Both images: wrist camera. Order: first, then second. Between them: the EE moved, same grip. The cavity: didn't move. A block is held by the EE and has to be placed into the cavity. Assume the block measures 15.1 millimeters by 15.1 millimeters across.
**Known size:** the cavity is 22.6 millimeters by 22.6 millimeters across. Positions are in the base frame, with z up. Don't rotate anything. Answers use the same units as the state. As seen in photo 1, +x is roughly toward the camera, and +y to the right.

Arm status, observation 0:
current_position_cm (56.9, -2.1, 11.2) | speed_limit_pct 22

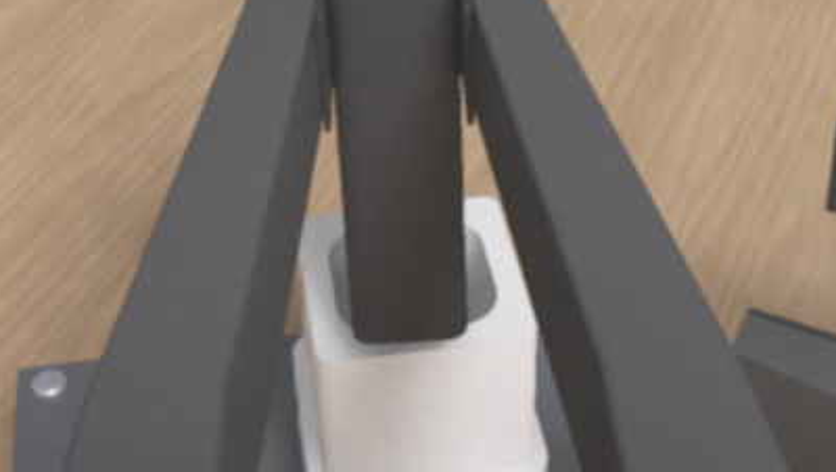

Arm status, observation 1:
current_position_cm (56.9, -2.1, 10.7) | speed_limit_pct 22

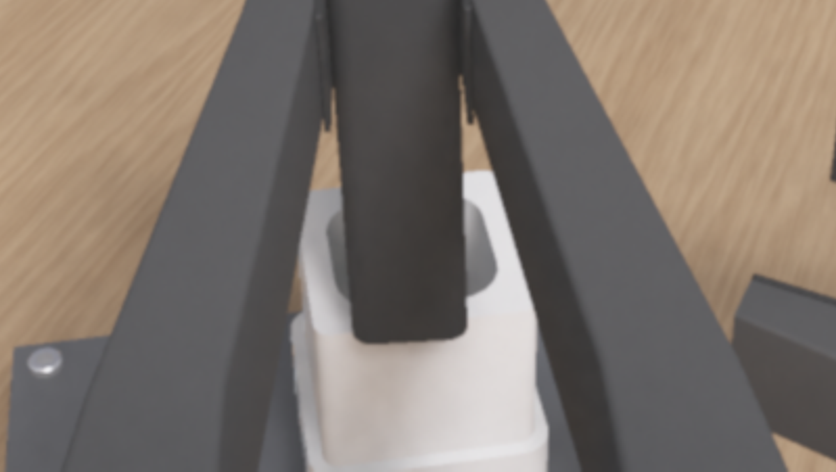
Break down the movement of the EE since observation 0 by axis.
(0.0, 0.0, -0.5)

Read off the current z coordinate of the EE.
10.7

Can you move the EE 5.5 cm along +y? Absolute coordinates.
(56.9, 3.4, 10.7)
